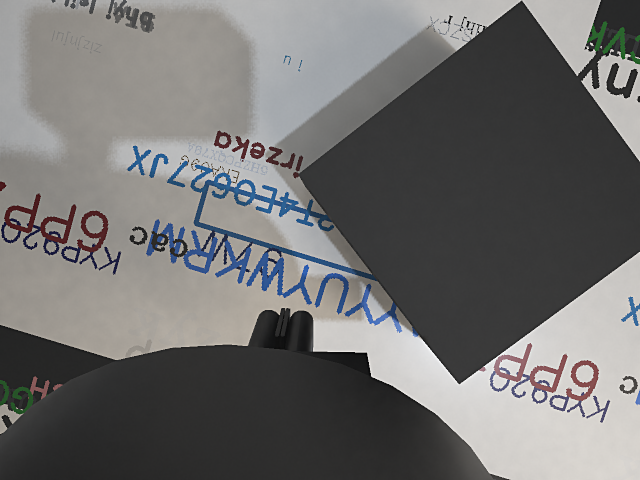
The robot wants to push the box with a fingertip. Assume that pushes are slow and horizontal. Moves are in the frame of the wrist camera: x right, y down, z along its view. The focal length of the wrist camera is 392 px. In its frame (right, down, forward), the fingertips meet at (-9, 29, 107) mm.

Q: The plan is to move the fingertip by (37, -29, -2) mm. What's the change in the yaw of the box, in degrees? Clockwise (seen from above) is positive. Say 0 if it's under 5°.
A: 0
